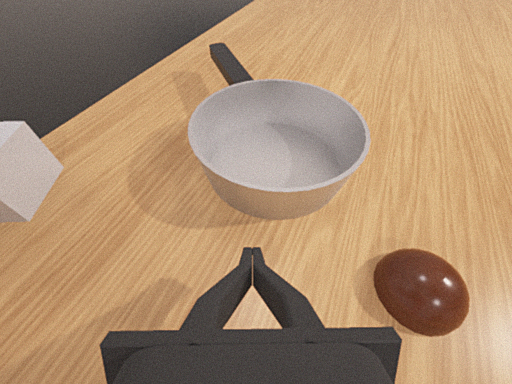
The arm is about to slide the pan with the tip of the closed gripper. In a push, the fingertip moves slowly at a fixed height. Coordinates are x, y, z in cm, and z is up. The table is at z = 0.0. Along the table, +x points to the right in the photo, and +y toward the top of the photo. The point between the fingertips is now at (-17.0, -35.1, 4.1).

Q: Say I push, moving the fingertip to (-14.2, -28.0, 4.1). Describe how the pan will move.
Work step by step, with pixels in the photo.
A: The push goes from (252, 257) to (289, 169).
In the photo, it goes mostly up.
The center of mass is at (272, 145). Projected to the push's height, it's at (273, 126).
The push's line passes right of the center of mass.
Pushing up, right of the center of mass, turns it counterclockwise.
Answer: It slides, and turns counterclockwise by about 10° (seen from above).
